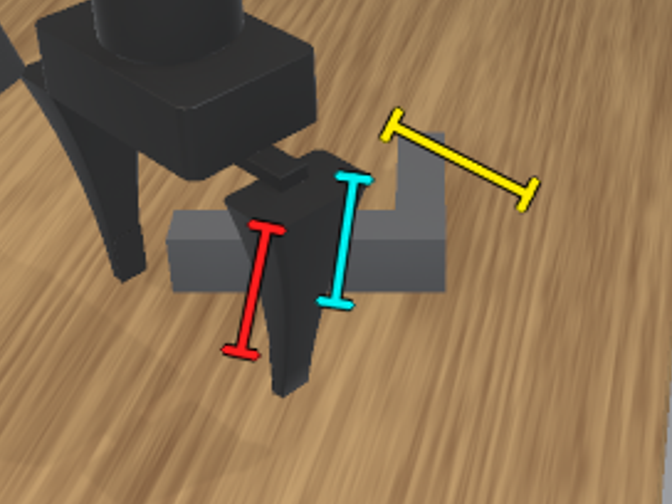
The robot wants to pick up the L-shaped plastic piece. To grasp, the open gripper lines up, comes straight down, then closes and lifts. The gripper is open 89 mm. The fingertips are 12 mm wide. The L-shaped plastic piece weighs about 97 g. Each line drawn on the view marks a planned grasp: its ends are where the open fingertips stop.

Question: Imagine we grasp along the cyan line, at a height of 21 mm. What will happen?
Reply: It's held firmly, and lifts cleanly.
